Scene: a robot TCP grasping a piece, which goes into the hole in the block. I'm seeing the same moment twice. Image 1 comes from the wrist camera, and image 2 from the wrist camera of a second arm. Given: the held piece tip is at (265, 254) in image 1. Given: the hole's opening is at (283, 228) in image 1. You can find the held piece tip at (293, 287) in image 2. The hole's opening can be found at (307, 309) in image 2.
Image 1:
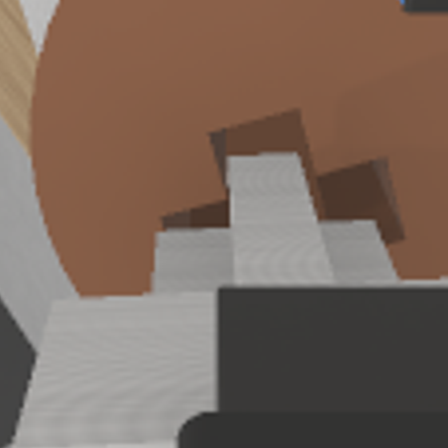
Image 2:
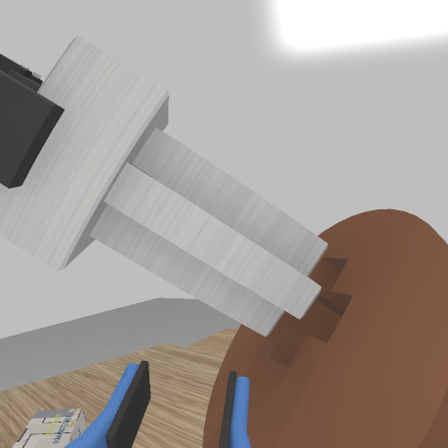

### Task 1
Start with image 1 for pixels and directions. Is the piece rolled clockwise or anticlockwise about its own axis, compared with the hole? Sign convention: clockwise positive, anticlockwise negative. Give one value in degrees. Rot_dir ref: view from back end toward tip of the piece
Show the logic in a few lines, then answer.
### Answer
Across its tip, its midline runs from (166, 259) to (365, 249)
Matched to the hole, that would run from (170, 280) to (363, 228)
So it's rolled about 13° clockwise
Answer: 13

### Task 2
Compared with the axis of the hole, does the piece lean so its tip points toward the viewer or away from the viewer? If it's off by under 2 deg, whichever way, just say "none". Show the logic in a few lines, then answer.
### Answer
Tip at (265, 254)
10 mm back along its center line: (269, 278)
If it were straight, that would be at (268, 277)
The difference has a component of 0.9 px away from the viewer
At about 5.43 px/mm, that's 0.9 / 5.43 = 0.2 mm
Its back end leans asin(0.2 / 10) = 1° that way, so its tip points toward the viewer
Answer: none

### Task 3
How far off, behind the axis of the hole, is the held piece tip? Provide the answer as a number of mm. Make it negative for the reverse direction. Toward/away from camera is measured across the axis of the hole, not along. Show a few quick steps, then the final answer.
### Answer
Image 1: tip at (265, 254), hole at (283, 228)
Image 2: tip at (293, 287), hole at (307, 309)
Let g be the gap along the axis, d the offset away from image 1's camera, and s the offset to the right in image 1
s ≈ -3.7 mm
In image 1 it looks 4.1 mm out along the axis: 0.37 g + 0.93 d + 0.02 s = 4.1
In image 2 it looks 8.1 mm out along the axis: 0.87 g + 0.49 d = 8.1
Solving: g = 8.7 mm, d = 1.0 mm
Answer: 1.0
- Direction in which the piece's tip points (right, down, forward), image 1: [-0.01, -0.36, 0.93]
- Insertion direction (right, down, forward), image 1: [0.01, -0.34, 0.94]
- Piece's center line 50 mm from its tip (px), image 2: (170, 210)
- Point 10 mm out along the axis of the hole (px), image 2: (286, 295)
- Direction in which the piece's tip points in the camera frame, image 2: [0.81, 0.50, 0.32]
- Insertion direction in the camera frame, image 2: [0.79, 0.51, 0.34]
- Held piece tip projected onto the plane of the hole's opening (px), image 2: (312, 299)
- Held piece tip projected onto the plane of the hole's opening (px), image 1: (263, 235)

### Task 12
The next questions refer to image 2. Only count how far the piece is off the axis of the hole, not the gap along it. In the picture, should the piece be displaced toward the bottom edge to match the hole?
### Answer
Yes

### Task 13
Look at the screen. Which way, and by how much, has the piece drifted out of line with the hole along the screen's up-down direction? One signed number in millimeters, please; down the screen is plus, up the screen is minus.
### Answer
-3.7 mm
